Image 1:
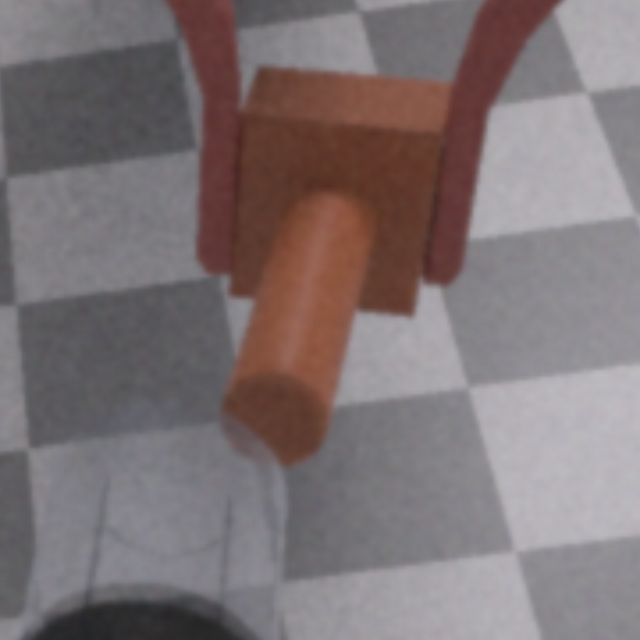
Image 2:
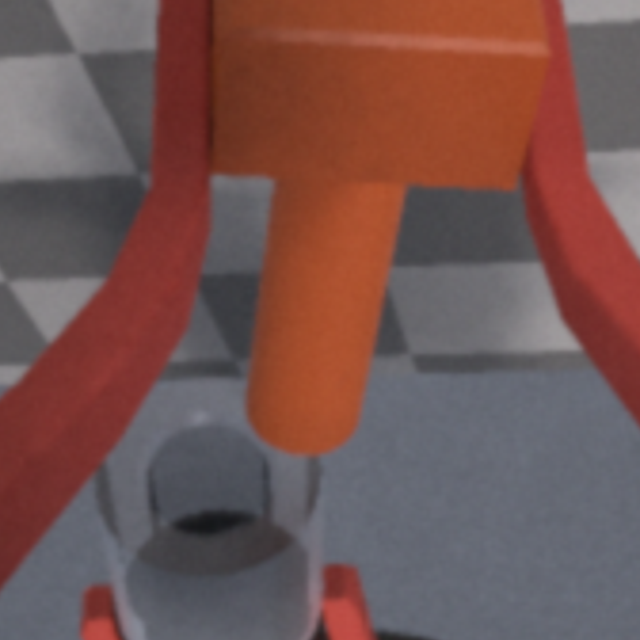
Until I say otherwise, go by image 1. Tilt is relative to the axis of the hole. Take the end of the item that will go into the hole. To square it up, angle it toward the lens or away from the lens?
Away from the lens
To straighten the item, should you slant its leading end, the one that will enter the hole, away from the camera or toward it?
away
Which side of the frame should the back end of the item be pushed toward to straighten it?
Left
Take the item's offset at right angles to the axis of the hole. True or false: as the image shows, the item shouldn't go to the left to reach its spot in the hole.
False
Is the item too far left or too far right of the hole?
right
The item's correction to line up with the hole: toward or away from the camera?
Away
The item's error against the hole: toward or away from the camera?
Toward
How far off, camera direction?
0.7 mm too close to the camera.
